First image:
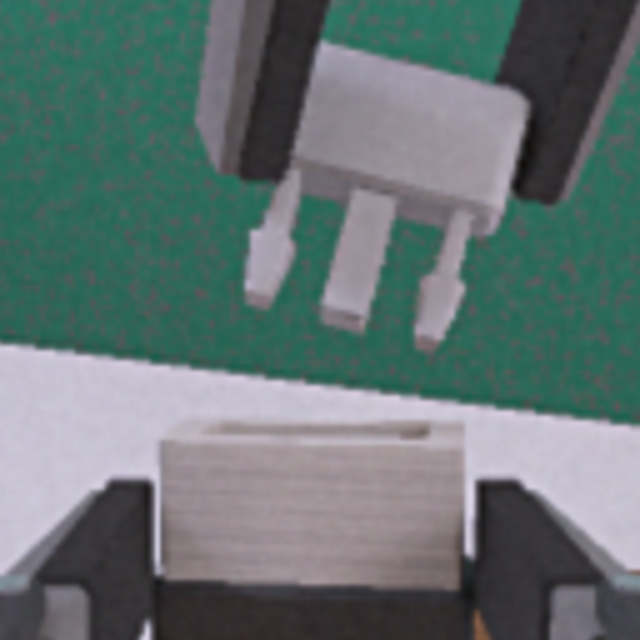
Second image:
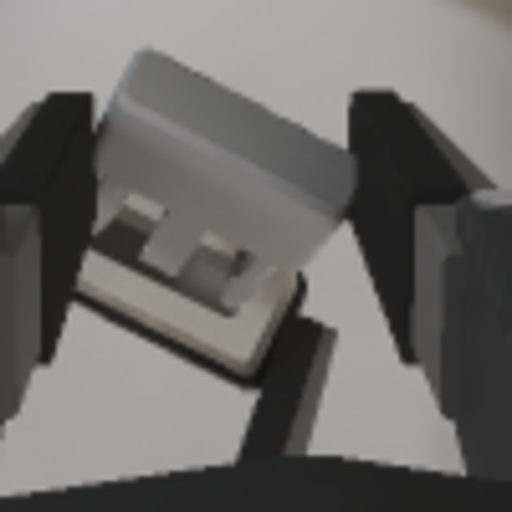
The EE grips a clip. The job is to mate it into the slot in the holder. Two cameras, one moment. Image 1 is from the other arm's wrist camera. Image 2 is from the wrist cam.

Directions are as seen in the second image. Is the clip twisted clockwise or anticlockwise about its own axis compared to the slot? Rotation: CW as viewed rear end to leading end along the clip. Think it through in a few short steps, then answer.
Across its leading end, its midline runs from (87, 208) to (244, 291)
Matched to the slot, that would run from (89, 204) to (242, 295)
So it's rolled about 3° anticlockwise
Answer: Anticlockwise

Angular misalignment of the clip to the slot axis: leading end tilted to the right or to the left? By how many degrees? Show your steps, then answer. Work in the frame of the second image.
Leading end at (165, 250)
30 mm back along its center line: (237, 139)
If it were straight, that would be at (138, 192)
The difference has a component of 97.0 px to the right
At about 8.77 px/mm, that's 97.0 / 8.77 = 11.1 mm
Its rear end leans asin(11.1 / 30) = 22° that way, so its leading end points to the left
Answer: Left, 22 deg

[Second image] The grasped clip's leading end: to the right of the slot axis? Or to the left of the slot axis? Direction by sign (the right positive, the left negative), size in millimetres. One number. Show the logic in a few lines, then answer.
Leading end at (165, 250), slot at (159, 253)
Gap along the axis ≈ 13.6 mm
Pushed straight in, it lands at (175, 270)
Its miss has a component of 15.5 px to the right
Scale that way ≈ 6.91 px/mm
Offset = 15.5 / 6.91 = 2.2 mm
Answer: +2.2

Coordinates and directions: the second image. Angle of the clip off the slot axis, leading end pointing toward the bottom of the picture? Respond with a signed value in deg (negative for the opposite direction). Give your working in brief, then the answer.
Leading end at (165, 250)
30 mm back along its center line: (237, 139)
If it were straight, that would be at (138, 192)
The difference has a component of 58.2 px toward the top of the picture
At about 8.5 px/mm, that's 58.2 / 8.5 = 6.8 mm
Its rear end leans asin(6.8 / 30) = 13° that way, so its leading end points toward the bottom of the picture
Answer: +13

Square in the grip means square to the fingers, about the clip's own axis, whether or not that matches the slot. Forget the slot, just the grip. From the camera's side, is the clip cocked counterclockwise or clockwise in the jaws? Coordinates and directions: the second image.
clockwise

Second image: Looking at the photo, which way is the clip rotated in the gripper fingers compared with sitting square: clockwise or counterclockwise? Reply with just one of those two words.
clockwise
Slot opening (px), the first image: (316, 430)
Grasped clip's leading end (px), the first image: (341, 321)
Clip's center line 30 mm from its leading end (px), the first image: (404, 96)
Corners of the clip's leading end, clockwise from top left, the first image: (244, 288), (440, 339), (435, 353), (248, 304)
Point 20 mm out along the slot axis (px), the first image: (316, 267)
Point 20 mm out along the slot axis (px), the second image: (143, 220)
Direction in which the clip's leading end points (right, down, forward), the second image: [-0.30, 0.56, 0.77]
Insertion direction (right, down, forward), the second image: [0.08, 0.38, 0.92]
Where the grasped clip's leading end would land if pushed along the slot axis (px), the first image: (341, 433)
